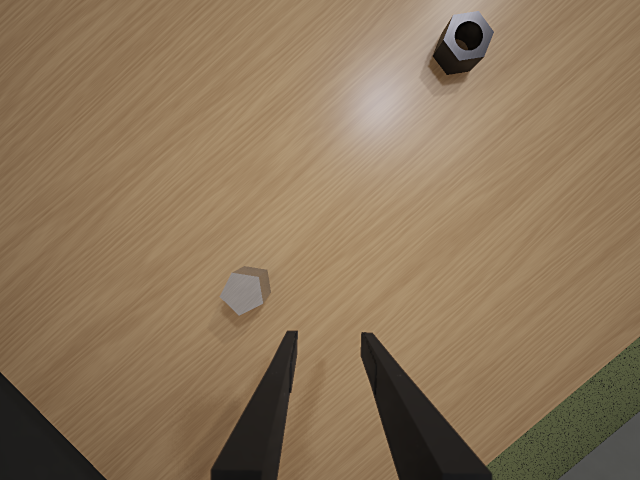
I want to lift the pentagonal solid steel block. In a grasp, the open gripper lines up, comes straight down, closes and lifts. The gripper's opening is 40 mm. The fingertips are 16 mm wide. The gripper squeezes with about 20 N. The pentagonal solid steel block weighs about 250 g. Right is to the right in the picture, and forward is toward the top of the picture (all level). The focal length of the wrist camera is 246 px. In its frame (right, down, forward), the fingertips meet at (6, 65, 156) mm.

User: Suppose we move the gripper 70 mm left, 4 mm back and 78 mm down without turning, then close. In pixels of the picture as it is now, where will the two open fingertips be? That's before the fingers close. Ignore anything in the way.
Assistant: (229, 309) and (272, 310)

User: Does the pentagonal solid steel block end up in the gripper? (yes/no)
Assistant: no

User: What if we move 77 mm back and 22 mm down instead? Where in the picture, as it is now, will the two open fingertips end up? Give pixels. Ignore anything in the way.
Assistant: (300, 430) and (354, 431)

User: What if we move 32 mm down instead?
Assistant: (300, 322) and (353, 324)
